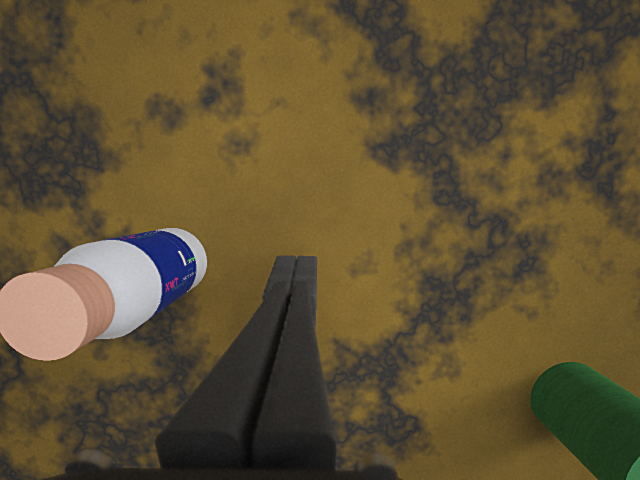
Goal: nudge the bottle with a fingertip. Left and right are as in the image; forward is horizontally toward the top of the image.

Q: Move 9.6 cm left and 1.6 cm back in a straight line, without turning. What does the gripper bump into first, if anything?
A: The bottle
